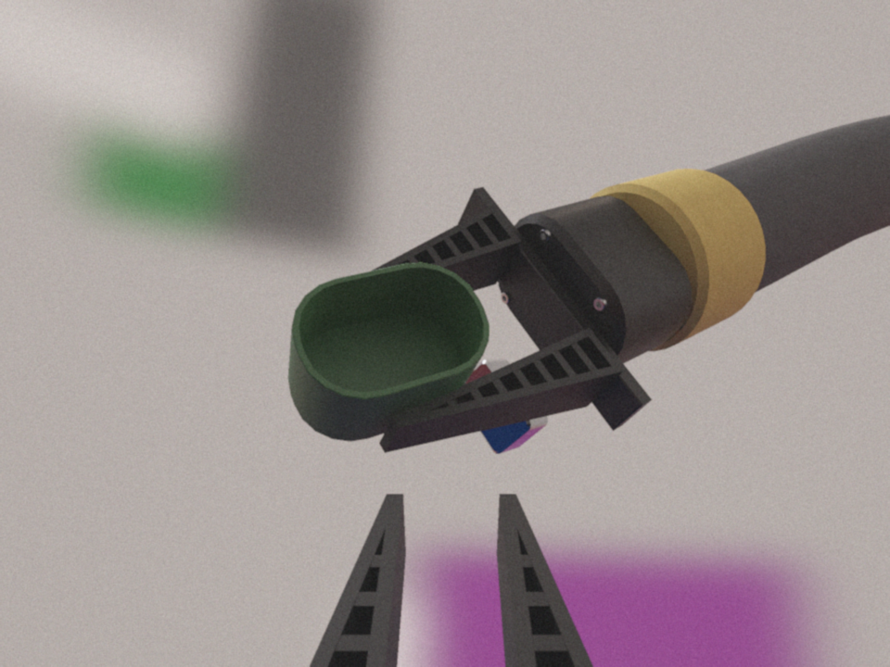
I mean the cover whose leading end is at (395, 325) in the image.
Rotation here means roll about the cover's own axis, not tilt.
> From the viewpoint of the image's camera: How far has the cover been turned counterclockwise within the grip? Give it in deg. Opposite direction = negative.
-8
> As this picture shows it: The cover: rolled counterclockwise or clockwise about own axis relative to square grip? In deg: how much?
clockwise, 8 degrees
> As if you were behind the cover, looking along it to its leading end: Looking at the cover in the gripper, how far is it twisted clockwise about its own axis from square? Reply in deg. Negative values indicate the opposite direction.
-8
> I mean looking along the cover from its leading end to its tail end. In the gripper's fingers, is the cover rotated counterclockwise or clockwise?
clockwise
